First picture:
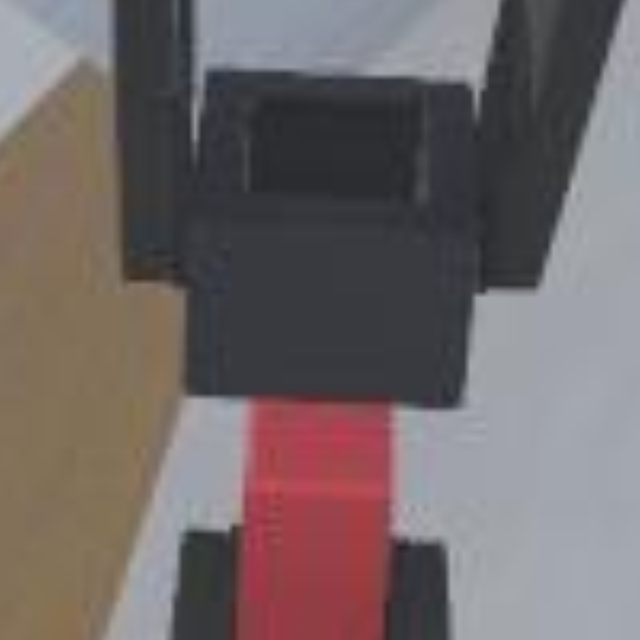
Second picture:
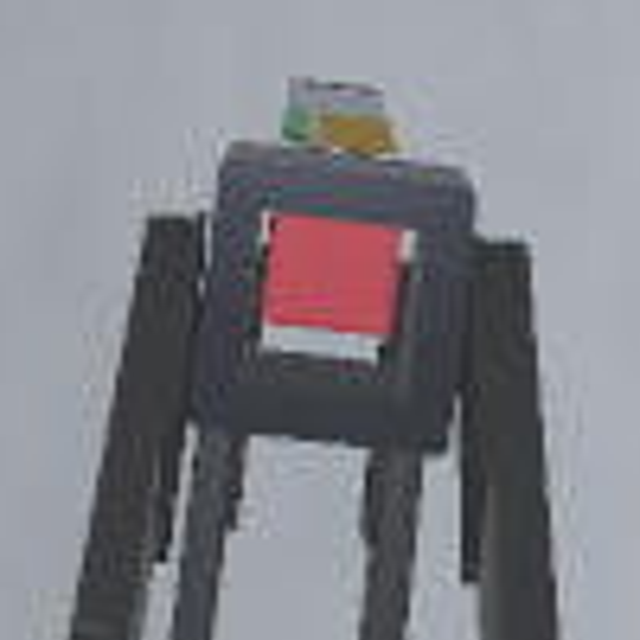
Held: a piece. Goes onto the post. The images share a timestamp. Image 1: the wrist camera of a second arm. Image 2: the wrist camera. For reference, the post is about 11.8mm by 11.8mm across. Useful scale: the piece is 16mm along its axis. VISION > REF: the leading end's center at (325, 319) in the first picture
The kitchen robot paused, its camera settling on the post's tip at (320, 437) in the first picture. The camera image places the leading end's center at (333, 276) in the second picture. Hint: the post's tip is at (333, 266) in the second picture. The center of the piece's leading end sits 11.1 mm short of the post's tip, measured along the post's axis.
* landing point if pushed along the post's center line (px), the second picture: (332, 257)
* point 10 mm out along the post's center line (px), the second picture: (334, 283)
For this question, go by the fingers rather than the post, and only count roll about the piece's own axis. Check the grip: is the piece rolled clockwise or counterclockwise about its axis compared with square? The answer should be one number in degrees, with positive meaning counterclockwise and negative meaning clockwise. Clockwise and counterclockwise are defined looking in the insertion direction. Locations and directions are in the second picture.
-2
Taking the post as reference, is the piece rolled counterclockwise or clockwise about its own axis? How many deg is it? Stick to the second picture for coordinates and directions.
0°
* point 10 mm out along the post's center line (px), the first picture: (327, 337)
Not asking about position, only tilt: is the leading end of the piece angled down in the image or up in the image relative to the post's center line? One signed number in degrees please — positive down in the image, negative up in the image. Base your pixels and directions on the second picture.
0
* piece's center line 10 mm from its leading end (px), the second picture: (333, 294)
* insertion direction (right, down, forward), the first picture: [-0.06, 0.88, 0.46]
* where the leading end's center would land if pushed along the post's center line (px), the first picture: (318, 431)
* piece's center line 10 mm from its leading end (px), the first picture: (332, 213)
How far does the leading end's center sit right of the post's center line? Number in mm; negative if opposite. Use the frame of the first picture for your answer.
-0.2
